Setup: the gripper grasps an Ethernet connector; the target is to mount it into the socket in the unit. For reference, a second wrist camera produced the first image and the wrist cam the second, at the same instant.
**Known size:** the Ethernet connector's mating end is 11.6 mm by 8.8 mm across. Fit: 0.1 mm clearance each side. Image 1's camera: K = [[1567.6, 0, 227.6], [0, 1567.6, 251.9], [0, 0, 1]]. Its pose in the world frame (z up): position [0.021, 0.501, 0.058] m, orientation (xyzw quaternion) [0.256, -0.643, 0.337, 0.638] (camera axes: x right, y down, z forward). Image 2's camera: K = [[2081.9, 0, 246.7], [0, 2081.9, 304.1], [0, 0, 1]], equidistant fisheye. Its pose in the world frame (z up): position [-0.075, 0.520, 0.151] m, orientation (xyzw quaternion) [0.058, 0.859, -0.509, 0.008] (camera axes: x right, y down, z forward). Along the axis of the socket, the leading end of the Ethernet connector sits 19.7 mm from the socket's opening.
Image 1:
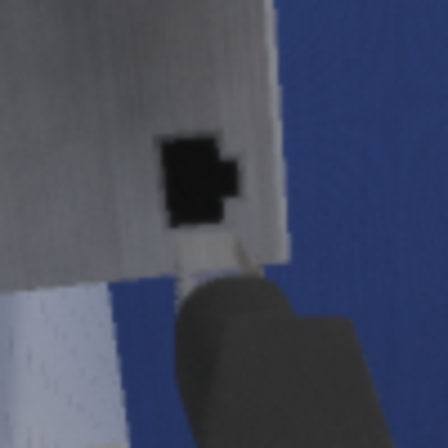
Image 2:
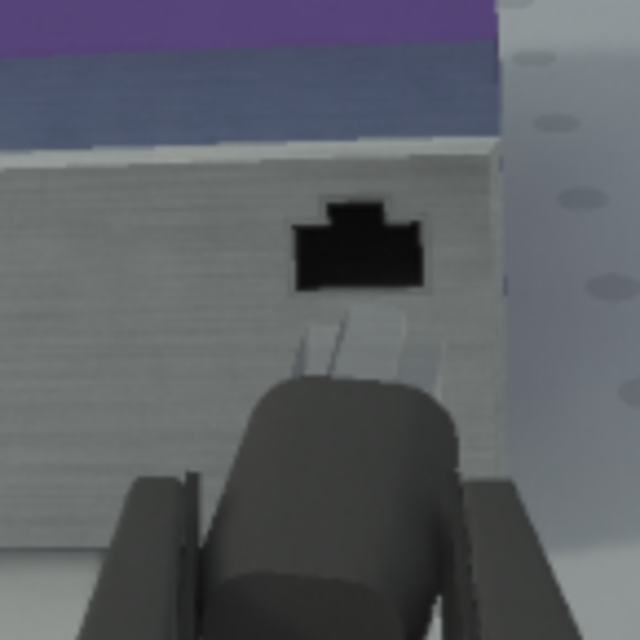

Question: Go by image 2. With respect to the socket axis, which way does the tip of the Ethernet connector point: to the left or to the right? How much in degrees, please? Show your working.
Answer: Tip at (374, 364)
30 mm back along its center line: (328, 540)
If it were straight, that would be at (362, 578)
The difference has a component of 36.2 px to the left
At about 14.0 px/mm, that's 36.2 / 14.0 = 2.6 mm
Its back end leans asin(2.6 / 30) = 5° that way, so its tip points to the right
Final answer: 5 degrees right
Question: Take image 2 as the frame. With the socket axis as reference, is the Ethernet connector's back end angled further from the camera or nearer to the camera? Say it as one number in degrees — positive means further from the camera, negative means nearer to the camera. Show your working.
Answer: Tip at (374, 364)
30 mm back along its center line: (328, 540)
If it were straight, that would be at (362, 578)
The difference has a component of 33.4 px nearer to the camera
At about 11.28 px/mm, that's 33.4 / 11.28 = 3.0 mm
Its back end leans asin(3.0 / 30) = 6° that way, so its tip points further from the camera
Final answer: -6
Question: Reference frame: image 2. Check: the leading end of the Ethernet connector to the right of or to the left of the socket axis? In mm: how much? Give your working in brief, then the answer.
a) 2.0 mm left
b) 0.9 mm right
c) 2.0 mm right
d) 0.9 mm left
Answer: Tip at (374, 364), socket at (358, 256)
Gap along the axis ≈ 19.7 mm
Pushed straight in, it lands at (380, 255)
Its miss has a component of 22.0 px to the right
Scale that way ≈ 10.85 px/mm
Offset = 22.0 / 10.85 = 2.0 mm
Final answer: c
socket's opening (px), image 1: (192, 182)
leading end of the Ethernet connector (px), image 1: (206, 280)
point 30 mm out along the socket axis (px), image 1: (213, 315)
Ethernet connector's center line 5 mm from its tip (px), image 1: (214, 301)
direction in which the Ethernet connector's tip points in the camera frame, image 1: [-0.19, -0.42, 0.89]
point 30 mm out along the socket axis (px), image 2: (345, 431)
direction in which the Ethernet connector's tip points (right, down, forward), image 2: [0.16, -0.39, 0.91]
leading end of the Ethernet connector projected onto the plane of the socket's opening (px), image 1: (193, 197)
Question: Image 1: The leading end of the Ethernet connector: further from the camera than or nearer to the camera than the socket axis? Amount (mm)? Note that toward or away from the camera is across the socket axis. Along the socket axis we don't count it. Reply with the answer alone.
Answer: 2.0 mm further
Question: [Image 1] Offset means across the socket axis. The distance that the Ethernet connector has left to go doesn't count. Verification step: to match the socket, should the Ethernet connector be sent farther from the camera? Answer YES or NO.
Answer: NO
